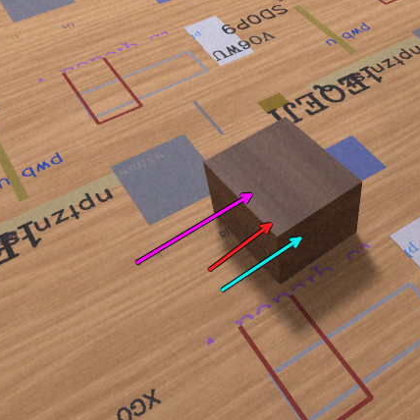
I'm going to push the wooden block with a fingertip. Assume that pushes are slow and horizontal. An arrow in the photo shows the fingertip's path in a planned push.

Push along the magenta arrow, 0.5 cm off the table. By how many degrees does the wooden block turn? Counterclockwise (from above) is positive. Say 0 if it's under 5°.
-40
